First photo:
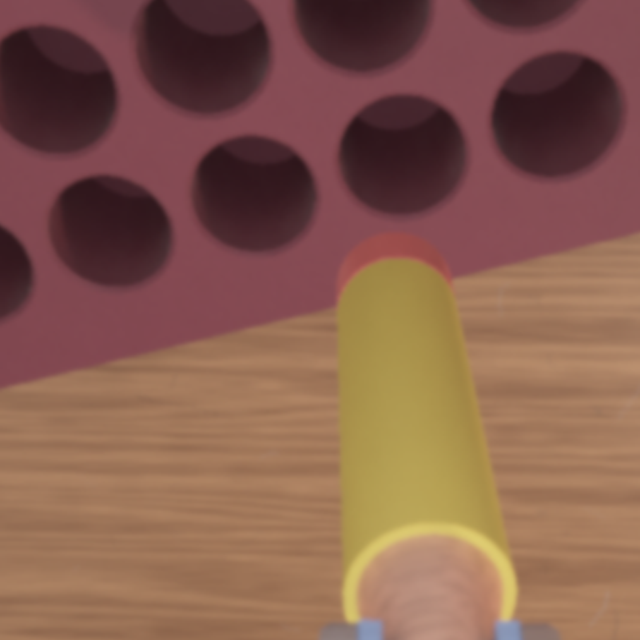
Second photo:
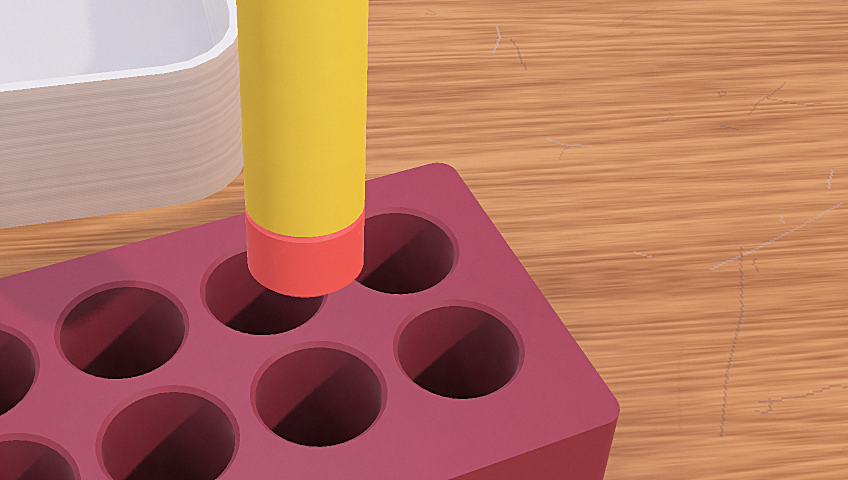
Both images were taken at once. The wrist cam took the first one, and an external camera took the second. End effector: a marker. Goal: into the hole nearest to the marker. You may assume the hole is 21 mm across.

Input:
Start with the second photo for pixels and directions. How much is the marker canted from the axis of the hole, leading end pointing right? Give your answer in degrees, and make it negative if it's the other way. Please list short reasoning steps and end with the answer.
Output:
Leading end at (305,265)
30 mm back along its center line: (303,86)
If it were straight, that would be at (304,103)
The difference has a component of 1.1 px left
At about 7.65 px/mm, that's 1.1 / 7.65 = 0.1 mm
Its tail end leans asin(0.1 / 30) = 0° that way
Final answer: 0

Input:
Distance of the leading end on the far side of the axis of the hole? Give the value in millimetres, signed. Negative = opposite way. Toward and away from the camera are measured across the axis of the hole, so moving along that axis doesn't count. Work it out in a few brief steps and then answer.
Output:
The second photo: leading end at (305,265), hole at (319,392)
The first photo: leading end at (393,284), hole at (402,158)
Let g be the gap along the axis, d the offset away from the second photo's camera, and s the offset to the right in the second photo
s ≈ -2.0 mm
In the second photo it looks 18.4 mm out along the axis: 0.63 g + 0.77 d + 0.01 s = 18.4
In the first photo it looks 17.7 mm out along the axis: 0.42 g - 0.89 d + 0.19 s = 17.7
Solving: g = 34.3 mm, d = -4.1 mm
Final answer: -4.1

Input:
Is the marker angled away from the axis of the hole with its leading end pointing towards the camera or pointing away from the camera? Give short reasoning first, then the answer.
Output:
If it were straight, the marker would be seen about 44° from end-on
It's seen about 52° from end-on
Its tail end leans 52 - 44 = 8° away from the camera, so its leading end points towards the camera
Final answer: towards
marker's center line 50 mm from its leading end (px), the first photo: (412,448)
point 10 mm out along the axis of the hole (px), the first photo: (404,185)
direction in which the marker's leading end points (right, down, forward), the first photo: [-0.02, -0.52, 0.85]
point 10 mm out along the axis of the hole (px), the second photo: (319,352)
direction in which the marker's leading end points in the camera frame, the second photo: [-0.04, 0.80, 0.60]
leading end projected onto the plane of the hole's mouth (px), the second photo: (306,413)
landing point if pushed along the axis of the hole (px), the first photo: (386,181)

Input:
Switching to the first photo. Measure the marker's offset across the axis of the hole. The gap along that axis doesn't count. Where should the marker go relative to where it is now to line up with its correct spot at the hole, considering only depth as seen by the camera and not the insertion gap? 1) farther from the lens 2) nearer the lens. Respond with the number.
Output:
2

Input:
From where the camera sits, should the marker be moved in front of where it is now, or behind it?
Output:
in front

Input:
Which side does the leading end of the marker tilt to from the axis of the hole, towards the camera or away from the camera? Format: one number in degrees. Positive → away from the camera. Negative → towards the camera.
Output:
8

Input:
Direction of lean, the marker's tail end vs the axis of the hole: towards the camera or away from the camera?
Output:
towards
